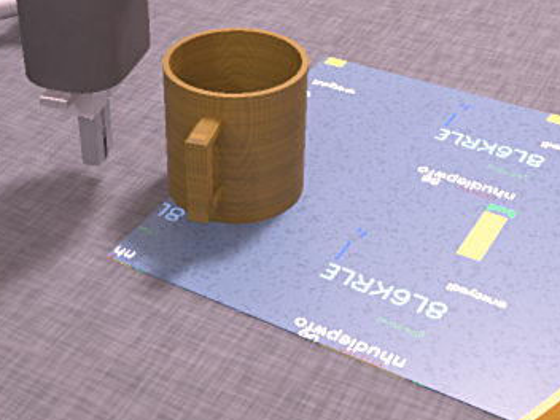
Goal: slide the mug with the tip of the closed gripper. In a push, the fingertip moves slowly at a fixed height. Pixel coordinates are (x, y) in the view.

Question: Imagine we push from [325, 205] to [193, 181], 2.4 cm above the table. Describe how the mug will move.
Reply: It slides, and turns clockwise by about 35° (seen from above).
